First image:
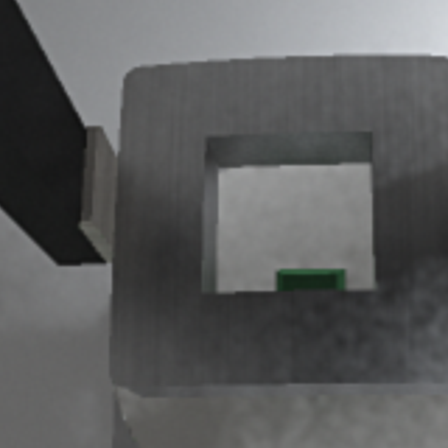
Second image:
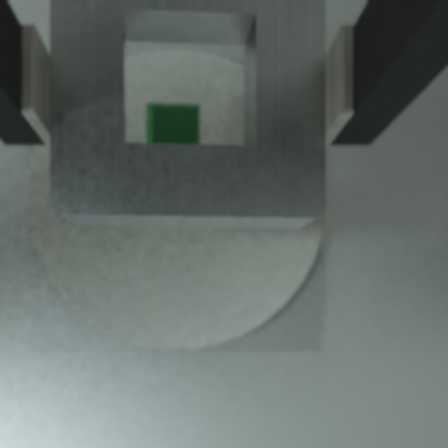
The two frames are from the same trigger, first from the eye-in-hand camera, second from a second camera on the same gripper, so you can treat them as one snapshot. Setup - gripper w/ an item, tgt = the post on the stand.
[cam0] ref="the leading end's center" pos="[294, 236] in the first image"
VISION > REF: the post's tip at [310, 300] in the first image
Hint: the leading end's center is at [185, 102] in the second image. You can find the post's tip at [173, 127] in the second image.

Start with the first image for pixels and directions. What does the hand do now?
It's lined up and straight, so slide it straight on.
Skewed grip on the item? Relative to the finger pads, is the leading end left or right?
Right
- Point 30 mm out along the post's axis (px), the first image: [299, 253]
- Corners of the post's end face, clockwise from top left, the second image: [152, 106], [194, 107], [194, 149], [152, 148]
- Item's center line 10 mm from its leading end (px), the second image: [189, 83]
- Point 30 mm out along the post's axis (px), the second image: [181, 77]
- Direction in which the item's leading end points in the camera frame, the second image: [-0.07, 0.00, 1.00]
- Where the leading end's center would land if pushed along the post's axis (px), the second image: [177, 143]
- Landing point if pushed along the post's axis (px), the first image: [304, 280]
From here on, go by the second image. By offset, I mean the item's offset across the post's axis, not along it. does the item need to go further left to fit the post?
yes
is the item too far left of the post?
no
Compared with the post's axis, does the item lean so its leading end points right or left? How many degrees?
0°
